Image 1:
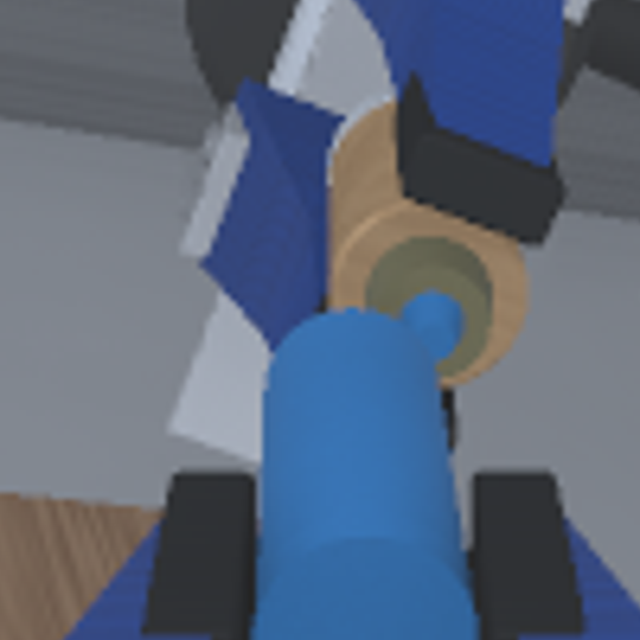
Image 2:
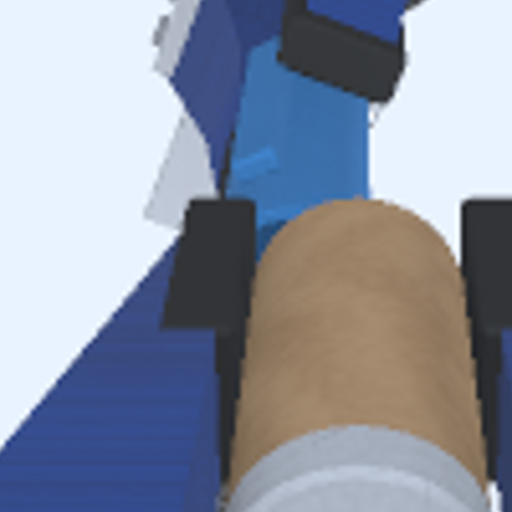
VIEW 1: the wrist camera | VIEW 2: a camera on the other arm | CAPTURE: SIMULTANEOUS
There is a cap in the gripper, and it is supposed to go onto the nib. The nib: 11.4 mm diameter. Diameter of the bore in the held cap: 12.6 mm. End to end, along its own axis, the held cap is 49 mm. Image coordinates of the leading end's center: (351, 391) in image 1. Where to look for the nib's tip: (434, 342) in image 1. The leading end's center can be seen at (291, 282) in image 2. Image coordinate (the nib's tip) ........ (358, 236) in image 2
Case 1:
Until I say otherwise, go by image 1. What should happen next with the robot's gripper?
Shift the cap 7.3 mm to the right and 3.4 mm toward the viewer. Then push it straight on.

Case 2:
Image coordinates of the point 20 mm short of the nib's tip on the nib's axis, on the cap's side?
(444, 423)

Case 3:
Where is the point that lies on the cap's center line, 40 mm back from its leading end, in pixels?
(362, 583)

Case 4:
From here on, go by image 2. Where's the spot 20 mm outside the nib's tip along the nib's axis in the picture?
(358, 162)

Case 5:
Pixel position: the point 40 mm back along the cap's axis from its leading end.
(303, 136)

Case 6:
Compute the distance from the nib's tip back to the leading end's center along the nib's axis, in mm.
1.1 mm

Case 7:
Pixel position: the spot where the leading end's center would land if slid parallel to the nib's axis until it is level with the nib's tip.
(291, 287)

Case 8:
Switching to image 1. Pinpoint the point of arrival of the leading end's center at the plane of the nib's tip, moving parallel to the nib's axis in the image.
(351, 387)
